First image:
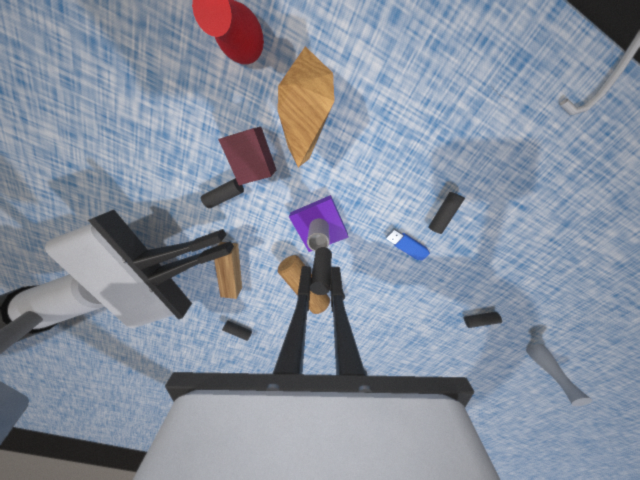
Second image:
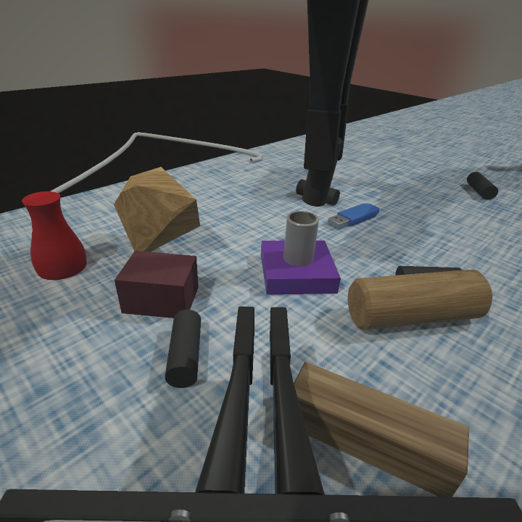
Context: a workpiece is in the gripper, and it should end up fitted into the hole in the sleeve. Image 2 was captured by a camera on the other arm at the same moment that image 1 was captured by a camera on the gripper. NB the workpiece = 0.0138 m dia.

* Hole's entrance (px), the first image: (318, 242)
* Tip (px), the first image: (323, 253)
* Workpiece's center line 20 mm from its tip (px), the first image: (321, 271)
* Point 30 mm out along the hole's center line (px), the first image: (316, 264)
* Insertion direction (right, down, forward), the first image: [0.03, -0.51, 0.86]
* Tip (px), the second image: (313, 200)
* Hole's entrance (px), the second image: (303, 217)
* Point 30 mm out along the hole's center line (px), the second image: (308, 167)
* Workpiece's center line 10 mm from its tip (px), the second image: (317, 184)
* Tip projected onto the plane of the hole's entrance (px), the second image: (311, 215)
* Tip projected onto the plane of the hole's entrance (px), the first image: (323, 247)

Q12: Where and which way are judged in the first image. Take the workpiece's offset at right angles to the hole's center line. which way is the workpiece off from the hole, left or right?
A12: right

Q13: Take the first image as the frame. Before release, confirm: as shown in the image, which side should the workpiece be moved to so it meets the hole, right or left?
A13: Left

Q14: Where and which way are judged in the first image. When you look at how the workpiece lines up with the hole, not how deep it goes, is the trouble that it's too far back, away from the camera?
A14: Yes

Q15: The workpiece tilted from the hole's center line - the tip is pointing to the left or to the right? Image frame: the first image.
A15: Right

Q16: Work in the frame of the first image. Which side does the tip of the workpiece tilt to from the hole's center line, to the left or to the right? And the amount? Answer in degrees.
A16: 3° right

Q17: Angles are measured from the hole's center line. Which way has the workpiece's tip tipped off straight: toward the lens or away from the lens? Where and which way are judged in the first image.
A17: Toward the lens, by 7°.
